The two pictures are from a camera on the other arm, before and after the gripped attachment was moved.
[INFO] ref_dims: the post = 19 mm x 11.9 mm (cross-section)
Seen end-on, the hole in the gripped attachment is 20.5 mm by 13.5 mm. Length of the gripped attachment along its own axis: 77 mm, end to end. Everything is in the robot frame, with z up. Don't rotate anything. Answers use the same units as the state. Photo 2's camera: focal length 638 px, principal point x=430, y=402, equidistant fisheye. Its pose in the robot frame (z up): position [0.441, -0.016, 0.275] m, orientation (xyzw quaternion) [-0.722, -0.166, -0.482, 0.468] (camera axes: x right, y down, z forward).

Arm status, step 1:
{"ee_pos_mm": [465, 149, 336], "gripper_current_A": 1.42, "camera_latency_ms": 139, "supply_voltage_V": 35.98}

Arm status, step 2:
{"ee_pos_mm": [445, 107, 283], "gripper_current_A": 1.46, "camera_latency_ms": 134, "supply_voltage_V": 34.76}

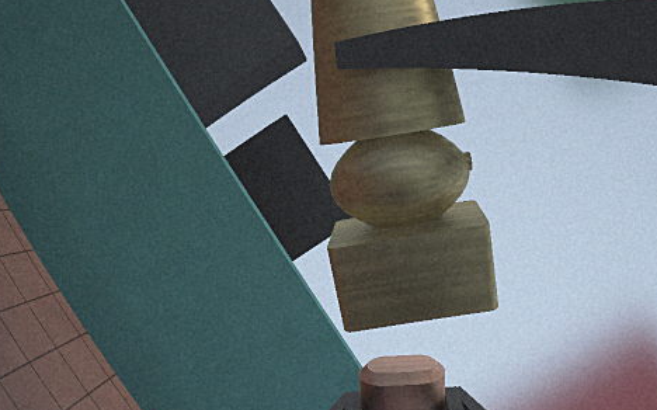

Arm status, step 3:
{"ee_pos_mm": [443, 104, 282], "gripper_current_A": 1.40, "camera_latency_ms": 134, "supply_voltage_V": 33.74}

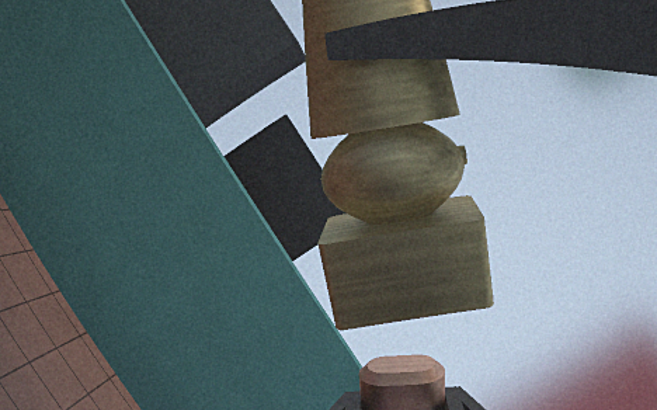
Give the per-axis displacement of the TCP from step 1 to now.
[-22, -45, -54]

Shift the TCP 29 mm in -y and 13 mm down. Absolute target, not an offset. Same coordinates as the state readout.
[443, 75, 269]

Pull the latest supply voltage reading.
33.74 V
